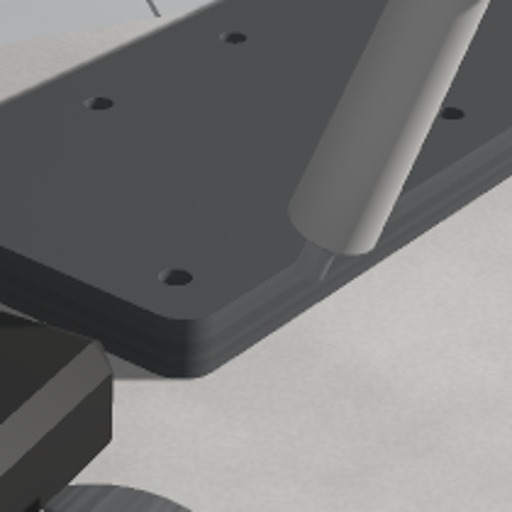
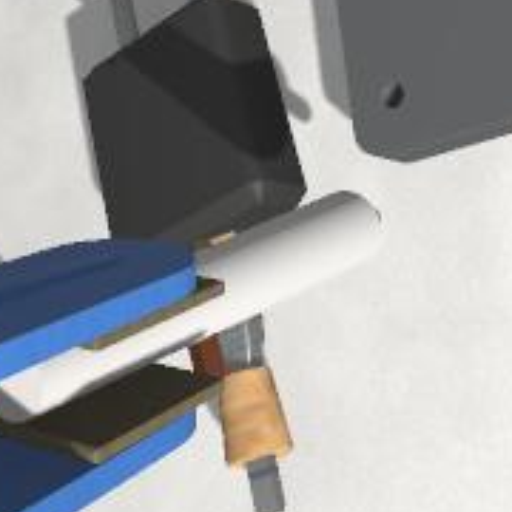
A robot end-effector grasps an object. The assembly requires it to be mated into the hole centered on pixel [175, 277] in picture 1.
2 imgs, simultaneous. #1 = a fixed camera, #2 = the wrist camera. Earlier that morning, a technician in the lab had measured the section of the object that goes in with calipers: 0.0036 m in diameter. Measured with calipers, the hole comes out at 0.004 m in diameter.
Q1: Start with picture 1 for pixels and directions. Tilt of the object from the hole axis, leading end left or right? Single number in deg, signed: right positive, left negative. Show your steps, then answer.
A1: Leading end at [309, 271]
30 mm back along its center line: [408, 64]
If it were straight, that would be at [326, 33]
The difference has a component of 82.7 px right
At about 9.19 px/mm, that's 82.7 / 9.19 = 9.0 mm
Its back end leans asin(9.0 / 30) = 17° that way, so its leading end points left
So: -17
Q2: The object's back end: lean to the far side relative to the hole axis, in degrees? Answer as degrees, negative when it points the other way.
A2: -7
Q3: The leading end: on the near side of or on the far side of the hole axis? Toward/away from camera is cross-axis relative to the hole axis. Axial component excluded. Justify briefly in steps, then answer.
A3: Picture 1: leading end at [309, 271], hole at [175, 277]
Picture 2: leading end at [371, 218], hole at [392, 95]
Let g be the gap along the axis, d the offset away from picture 1's camera, and s the offset to the right in picture 1
s ≈ 15.9 mm
In picture 1 it looks 1.3 mm out along the axis: 0.87 g + 0.5 d - 0.02 s = 1.3
In picture 2 it looks 18.2 mm across the axis (down is positive): -0.91 d + 0.42 s = 18.2
Solving: g = 9.1 mm, d = -12.7 mm
So: Near side
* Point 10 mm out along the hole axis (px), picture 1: [178, 205]
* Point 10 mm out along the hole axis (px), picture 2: [355, 84]
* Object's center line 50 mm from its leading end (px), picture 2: [172, 307]
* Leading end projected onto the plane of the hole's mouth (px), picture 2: [405, 224]
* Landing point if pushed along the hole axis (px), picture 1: [304, 337]
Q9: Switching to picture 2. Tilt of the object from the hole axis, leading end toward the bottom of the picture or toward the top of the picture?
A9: Up
